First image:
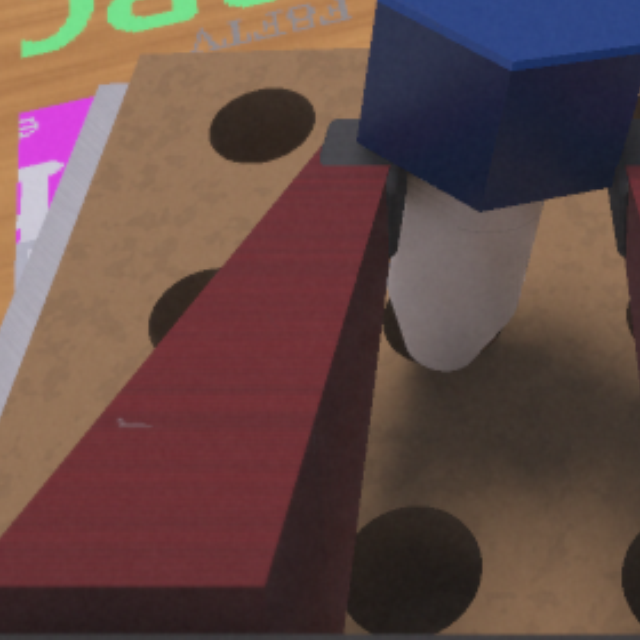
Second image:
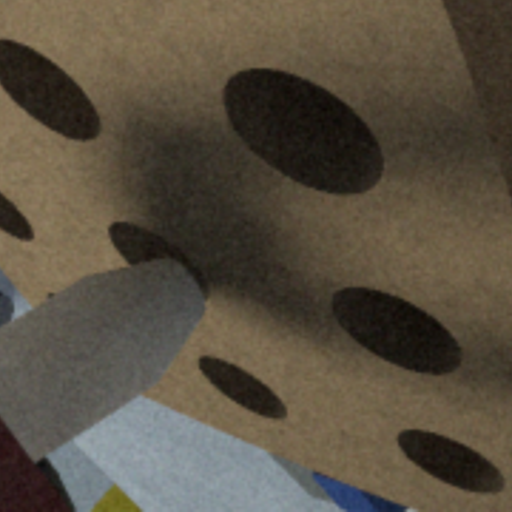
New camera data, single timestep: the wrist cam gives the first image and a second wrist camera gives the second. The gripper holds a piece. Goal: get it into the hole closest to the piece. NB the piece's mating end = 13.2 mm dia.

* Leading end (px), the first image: (441, 344)
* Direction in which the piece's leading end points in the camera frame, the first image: [-0.18, 0.77, 0.61]
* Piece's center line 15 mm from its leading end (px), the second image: (57, 370)
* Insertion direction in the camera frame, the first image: [0.10, 0.68, 0.72]

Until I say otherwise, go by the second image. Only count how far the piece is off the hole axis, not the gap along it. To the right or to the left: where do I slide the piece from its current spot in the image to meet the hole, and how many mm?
To the left, 3.7 mm
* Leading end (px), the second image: (182, 288)
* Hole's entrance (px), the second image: (158, 262)

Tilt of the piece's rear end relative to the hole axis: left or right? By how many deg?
Left, 18 deg

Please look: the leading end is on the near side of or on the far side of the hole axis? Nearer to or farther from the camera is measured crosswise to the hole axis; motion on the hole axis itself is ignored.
Near side

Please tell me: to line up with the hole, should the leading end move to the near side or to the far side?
Far side
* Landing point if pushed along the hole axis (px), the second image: (194, 271)
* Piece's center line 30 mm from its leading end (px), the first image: (491, 111)

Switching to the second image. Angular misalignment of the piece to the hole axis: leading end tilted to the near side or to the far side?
Far side

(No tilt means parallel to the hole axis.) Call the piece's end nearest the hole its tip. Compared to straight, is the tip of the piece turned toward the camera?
No
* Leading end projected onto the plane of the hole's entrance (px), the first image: (444, 357)
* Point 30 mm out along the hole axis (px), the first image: (399, 113)
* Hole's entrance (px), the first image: (444, 314)
